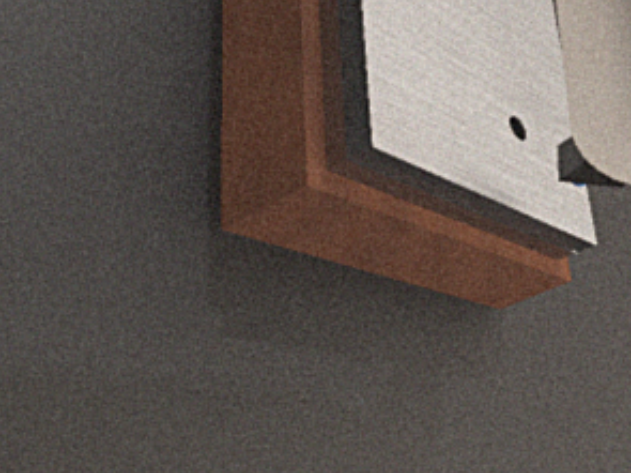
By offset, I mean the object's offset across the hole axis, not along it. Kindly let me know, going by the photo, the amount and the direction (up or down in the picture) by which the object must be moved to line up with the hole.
Up, 11.7 mm

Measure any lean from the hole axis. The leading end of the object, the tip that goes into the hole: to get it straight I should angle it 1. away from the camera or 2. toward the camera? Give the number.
2

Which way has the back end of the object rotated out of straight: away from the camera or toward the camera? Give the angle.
Toward the camera, 33°

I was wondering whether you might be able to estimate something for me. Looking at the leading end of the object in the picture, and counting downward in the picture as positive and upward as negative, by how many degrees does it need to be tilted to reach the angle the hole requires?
-9°

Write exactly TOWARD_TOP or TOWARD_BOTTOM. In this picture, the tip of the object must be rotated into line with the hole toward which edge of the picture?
TOWARD_TOP

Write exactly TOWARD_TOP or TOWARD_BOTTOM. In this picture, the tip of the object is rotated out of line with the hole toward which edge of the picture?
TOWARD_BOTTOM
